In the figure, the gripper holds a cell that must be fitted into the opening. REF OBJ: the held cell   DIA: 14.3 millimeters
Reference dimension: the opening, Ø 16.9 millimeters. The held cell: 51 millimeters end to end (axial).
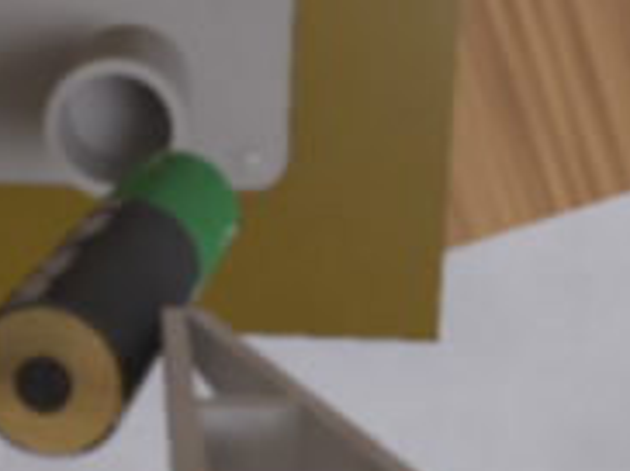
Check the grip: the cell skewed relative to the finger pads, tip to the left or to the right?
right
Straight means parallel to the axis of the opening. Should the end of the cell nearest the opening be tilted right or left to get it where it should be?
left
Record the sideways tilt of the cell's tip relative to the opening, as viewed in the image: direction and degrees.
Right, 11°
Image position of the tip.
x=177, y=208
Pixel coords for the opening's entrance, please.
x=115, y=129
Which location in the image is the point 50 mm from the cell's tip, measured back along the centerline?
x=45, y=381
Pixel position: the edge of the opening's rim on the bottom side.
x=115, y=185
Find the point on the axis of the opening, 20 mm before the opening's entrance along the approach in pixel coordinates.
x=104, y=167
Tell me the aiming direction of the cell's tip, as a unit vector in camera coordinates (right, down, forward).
[0.26, -0.20, 0.95]
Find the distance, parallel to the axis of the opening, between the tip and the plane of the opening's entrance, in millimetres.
Unclear from nearly end-on: about 34 to 55 mm. A side view would settle it.
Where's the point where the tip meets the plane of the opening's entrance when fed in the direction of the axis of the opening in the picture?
x=184, y=130
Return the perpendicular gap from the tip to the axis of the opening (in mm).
10 mm
